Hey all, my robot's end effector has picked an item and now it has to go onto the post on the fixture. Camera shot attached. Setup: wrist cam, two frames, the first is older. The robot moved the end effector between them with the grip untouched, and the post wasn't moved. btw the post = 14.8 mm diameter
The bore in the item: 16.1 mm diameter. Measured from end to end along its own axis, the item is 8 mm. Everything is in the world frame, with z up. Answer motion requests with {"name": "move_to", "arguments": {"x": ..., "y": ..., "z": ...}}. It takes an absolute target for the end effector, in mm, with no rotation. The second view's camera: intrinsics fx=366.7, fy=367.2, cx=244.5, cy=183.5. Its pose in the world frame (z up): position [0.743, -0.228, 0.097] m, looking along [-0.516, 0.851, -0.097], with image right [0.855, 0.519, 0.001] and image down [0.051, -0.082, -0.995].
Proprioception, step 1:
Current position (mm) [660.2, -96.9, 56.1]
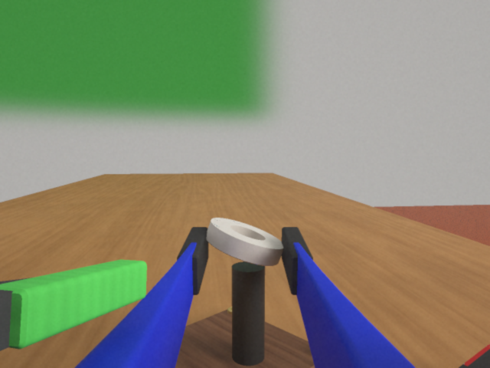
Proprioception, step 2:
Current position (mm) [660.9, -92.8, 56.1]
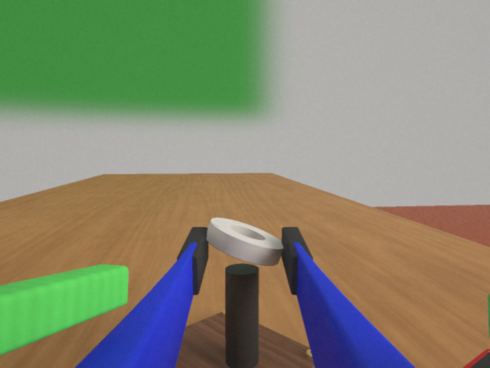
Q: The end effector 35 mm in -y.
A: {"name": "move_to", "arguments": {"x": 660.9, "y": -127.8, "z": 56.1}}
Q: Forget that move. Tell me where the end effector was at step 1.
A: [660.2, -96.9, 56.1]
